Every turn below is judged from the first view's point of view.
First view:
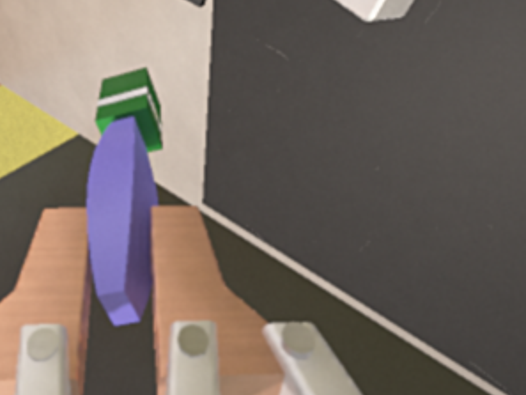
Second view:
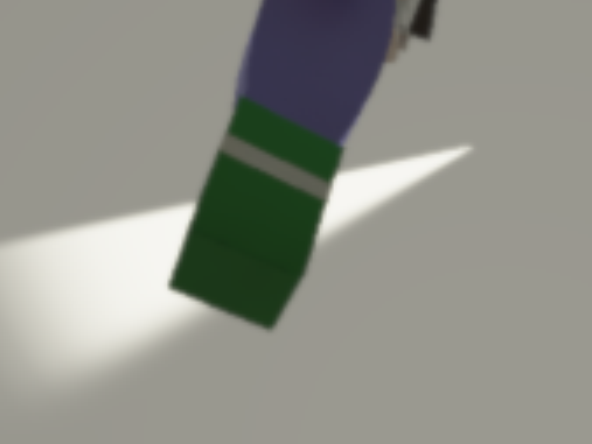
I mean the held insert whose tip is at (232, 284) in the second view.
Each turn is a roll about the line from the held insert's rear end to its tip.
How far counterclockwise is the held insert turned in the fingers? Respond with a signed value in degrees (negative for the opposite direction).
18
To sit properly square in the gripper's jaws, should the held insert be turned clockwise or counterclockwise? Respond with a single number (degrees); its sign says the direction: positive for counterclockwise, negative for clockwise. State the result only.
-18
